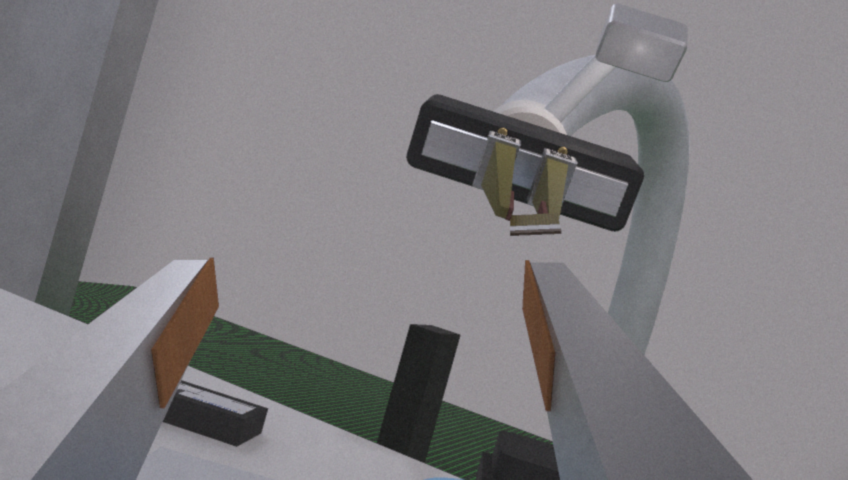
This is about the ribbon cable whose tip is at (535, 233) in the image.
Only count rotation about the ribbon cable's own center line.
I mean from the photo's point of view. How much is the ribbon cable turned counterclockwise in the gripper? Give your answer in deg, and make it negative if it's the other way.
21
